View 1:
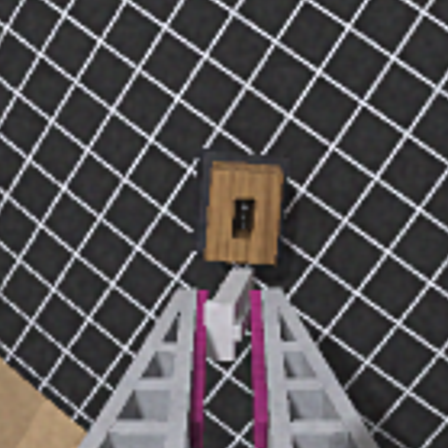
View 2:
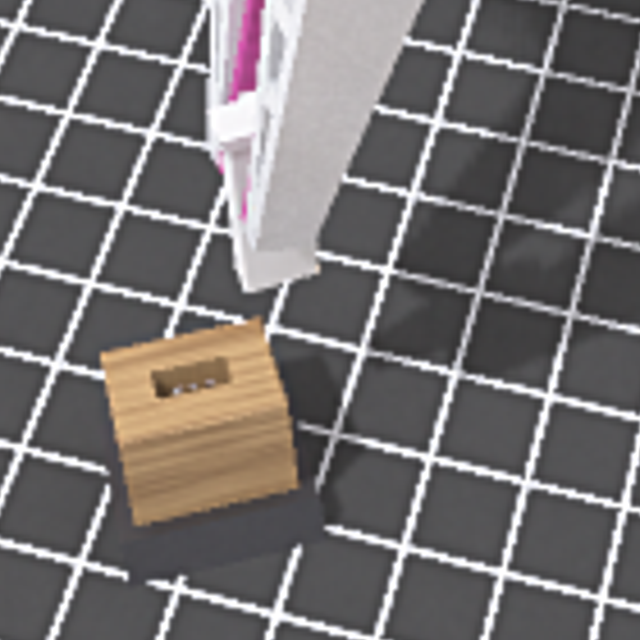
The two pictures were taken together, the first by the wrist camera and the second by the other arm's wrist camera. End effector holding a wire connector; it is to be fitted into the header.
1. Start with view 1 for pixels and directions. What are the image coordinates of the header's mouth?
[243, 218]
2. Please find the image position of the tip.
[242, 289]
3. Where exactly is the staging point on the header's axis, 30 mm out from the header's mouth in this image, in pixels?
[246, 253]
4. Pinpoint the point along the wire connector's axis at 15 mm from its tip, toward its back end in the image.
[231, 311]
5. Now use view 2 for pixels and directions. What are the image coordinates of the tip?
[277, 270]
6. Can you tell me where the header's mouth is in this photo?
[192, 377]
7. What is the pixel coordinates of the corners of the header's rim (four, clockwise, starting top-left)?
[150, 372], [226, 355], [233, 382], [157, 399]
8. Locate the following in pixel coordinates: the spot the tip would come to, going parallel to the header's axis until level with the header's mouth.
[288, 351]
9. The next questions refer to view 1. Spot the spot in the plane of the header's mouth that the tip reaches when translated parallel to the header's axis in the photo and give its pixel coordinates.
[241, 271]
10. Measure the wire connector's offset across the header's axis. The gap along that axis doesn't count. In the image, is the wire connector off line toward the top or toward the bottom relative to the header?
Toward the bottom
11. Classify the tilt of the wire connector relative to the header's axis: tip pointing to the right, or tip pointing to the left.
right
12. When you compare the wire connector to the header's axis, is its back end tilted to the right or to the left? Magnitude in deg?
9.1° left
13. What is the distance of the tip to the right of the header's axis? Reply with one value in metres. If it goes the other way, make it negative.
-0.0003
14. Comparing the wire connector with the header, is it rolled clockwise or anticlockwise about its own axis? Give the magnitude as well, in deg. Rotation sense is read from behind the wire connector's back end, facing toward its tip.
4.7° anticlockwise
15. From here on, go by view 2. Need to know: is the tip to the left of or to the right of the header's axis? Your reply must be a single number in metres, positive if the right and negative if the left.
0.0118
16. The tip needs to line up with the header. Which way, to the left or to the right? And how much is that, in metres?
0.0118 m left
